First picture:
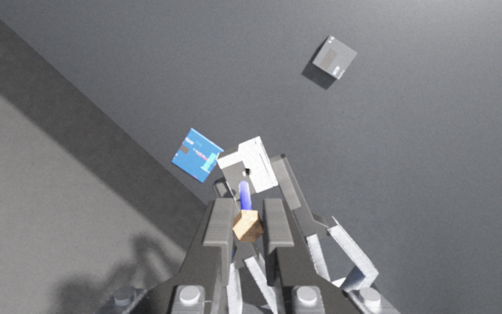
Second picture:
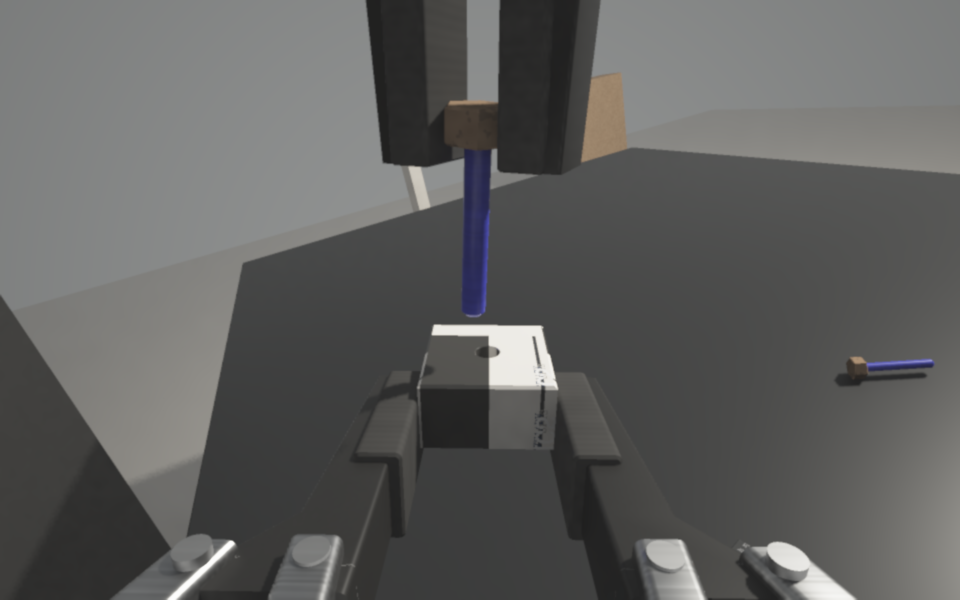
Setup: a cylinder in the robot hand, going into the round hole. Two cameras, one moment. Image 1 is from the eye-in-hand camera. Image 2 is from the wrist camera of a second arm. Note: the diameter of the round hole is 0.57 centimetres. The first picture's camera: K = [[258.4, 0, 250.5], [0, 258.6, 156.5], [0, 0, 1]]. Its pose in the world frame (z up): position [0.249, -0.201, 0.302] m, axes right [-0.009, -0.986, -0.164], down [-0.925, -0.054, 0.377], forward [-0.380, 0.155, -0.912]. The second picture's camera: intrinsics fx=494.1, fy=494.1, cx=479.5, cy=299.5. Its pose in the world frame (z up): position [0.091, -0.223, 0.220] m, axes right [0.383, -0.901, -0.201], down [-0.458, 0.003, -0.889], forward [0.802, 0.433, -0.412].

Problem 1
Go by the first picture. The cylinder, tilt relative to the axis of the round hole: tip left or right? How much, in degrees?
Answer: 4 deg left

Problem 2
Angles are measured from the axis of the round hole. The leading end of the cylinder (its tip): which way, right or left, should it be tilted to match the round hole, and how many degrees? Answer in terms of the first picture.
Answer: Right, 4°

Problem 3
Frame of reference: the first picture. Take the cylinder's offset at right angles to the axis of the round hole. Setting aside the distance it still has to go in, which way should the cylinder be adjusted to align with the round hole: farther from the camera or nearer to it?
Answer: Nearer

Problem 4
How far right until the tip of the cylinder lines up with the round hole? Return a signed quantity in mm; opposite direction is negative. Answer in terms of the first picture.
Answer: 2

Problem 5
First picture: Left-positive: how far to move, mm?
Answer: -2 mm

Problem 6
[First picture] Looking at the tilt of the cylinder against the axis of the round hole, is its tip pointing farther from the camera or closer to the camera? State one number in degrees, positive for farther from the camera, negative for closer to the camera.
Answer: -5

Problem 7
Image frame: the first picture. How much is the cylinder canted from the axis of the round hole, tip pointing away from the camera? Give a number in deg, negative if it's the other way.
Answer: -5
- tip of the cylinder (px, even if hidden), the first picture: x=243, y=184
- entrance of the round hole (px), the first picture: x=247, y=172
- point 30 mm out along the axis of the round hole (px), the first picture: x=247, y=191
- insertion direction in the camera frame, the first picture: [-0.01, -0.27, 0.96]
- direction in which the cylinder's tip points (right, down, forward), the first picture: [-0.08, -0.35, 0.93]
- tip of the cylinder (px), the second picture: x=473, y=313
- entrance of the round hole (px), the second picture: x=487, y=351
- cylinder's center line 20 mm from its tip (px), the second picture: x=475, y=227
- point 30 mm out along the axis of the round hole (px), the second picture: x=488, y=227
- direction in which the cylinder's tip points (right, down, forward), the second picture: [-0.03, 0.88, 0.48]
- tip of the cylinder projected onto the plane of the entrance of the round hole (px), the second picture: x=473, y=356
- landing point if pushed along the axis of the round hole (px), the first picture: x=243, y=177

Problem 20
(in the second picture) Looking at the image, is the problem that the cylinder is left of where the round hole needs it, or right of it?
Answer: It's left of it.

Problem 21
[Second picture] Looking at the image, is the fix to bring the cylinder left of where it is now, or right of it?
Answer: The fix is to bring it right.
